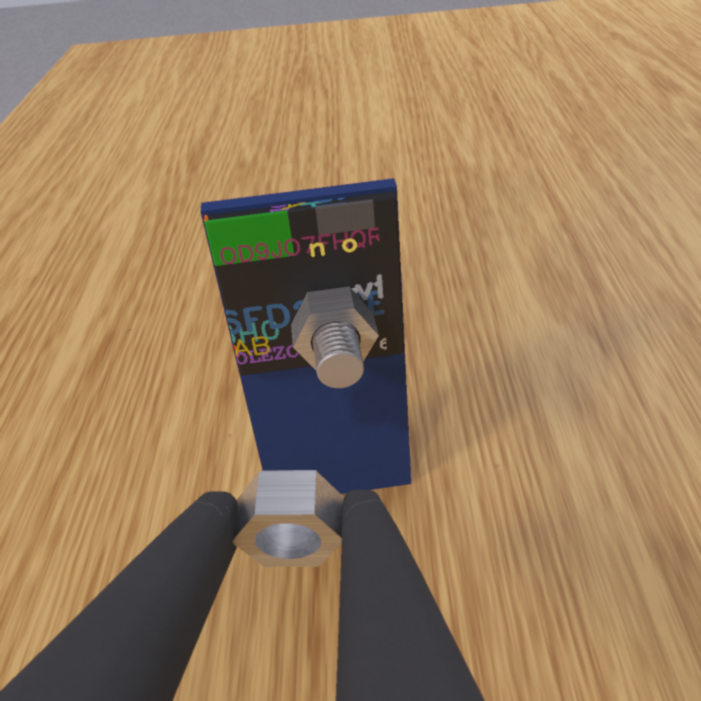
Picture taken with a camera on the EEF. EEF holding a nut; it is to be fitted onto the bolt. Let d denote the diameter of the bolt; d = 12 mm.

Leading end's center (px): [291, 497]
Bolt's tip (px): [340, 371]
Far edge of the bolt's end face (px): [341, 388]
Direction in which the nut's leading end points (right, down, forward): [-0.01, -0.70, 0.71]
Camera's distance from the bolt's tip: 17.7 cm
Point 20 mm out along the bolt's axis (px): [349, 428]
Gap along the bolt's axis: 36 mm
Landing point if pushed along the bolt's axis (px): [283, 381]
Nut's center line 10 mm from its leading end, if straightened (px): [293, 537]
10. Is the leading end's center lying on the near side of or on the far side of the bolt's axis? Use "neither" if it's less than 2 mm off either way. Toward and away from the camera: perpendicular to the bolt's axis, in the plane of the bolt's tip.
neither
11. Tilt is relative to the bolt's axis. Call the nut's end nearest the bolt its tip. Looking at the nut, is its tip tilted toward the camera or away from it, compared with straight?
toward
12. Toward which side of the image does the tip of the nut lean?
Right
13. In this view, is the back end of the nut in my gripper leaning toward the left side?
Yes
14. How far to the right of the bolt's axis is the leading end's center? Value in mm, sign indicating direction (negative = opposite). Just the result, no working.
-14
